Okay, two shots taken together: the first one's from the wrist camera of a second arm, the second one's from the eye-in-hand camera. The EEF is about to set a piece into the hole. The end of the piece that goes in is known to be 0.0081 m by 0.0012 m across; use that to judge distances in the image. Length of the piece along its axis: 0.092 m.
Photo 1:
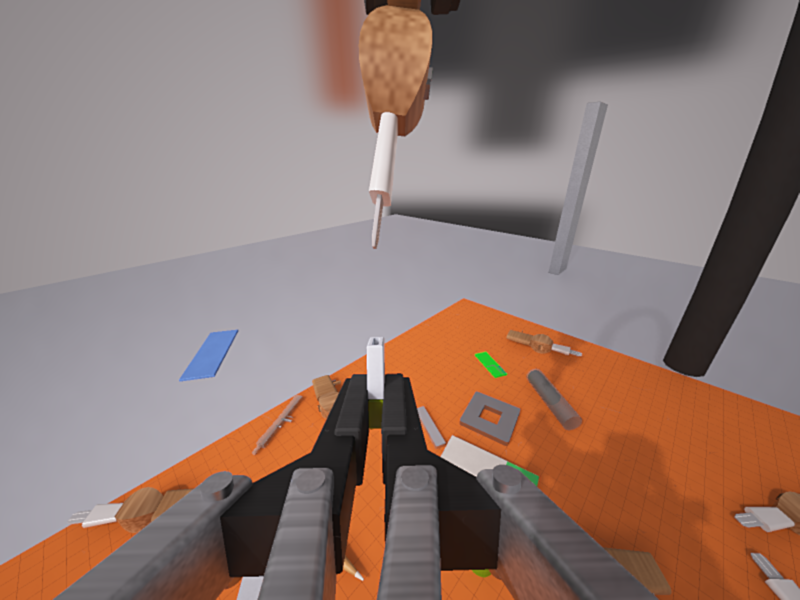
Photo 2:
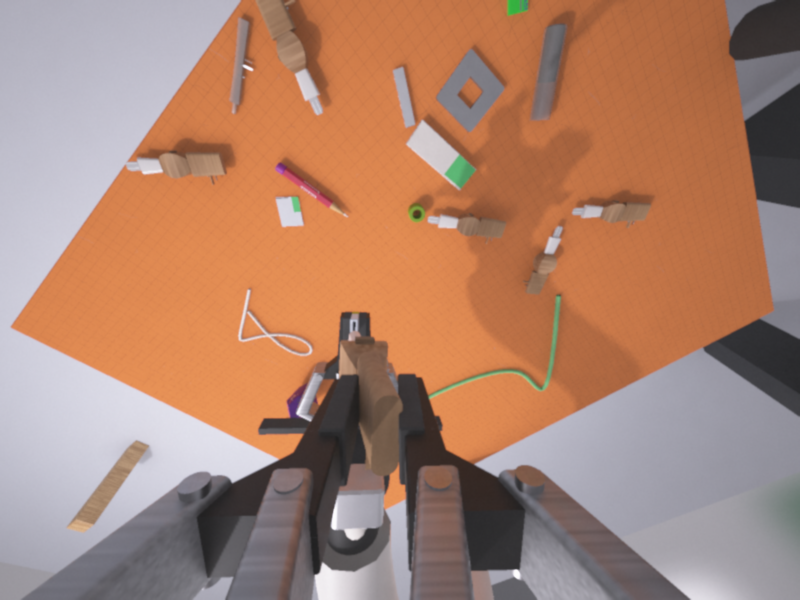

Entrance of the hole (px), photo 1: [376, 341]
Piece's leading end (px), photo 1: [374, 247]
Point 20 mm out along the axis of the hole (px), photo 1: [374, 271]
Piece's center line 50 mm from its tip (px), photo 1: [397, 67]
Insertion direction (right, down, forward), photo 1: [0.01, 0.99, 0.10]
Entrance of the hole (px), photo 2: [354, 328]
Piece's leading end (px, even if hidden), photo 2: [351, 339]
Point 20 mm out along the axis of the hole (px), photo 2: [352, 337]
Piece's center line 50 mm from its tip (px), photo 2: [363, 372]
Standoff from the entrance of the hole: 27 mm
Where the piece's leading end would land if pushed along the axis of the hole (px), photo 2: [354, 326]
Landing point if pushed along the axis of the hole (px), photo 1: [376, 340]

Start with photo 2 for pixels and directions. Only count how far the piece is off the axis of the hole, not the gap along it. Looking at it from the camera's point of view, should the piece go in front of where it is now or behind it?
behind

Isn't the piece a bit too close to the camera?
Yes

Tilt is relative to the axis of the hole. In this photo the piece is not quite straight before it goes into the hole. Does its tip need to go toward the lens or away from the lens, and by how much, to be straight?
Toward the lens, 4.4°

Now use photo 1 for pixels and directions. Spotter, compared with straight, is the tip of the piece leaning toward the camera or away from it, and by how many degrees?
Toward the camera, 2.5°

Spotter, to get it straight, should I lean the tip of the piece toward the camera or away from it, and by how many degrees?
Away from the camera, 2.5°
